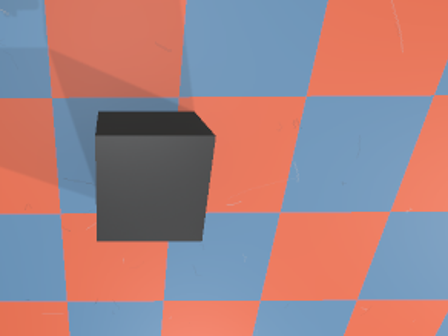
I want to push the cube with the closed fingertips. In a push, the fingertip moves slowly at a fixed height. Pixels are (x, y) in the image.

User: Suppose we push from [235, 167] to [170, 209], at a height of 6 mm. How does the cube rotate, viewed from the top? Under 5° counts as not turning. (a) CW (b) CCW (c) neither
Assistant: a
